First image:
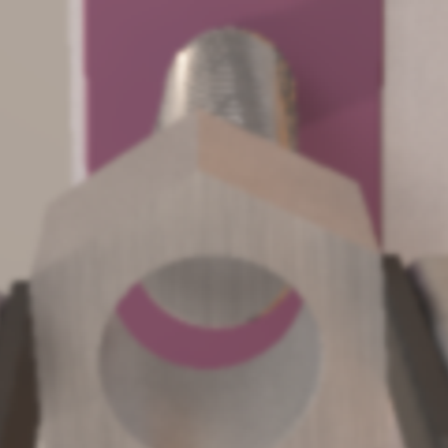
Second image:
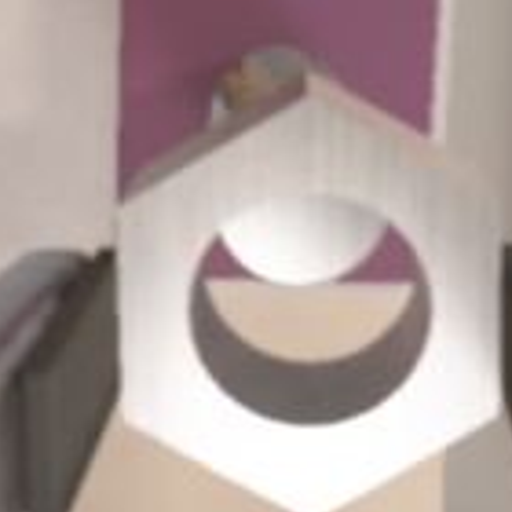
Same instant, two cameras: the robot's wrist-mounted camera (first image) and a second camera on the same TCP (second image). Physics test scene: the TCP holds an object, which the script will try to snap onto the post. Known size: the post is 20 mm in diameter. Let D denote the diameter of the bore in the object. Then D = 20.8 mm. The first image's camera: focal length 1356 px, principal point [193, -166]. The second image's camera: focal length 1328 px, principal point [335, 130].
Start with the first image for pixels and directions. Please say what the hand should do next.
Swing the object's rear end 3.7 deg to the left, pivoting on its leading end. Shift the object 0.0029 m further from the camera. Then push it straight on.
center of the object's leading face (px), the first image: [208, 276]
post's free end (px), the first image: [215, 250]
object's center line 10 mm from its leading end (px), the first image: [210, 323]
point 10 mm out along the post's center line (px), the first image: [211, 292]
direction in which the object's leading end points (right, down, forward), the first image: [-0.01, -0.14, 0.99]
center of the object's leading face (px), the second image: [310, 259]
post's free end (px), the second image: [302, 200]
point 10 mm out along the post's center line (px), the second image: [308, 223]
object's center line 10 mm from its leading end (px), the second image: [310, 289]
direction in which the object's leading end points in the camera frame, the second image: [-0.02, -0.17, 0.98]
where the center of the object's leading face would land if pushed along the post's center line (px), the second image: [302, 227]
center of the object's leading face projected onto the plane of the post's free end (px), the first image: [213, 226]
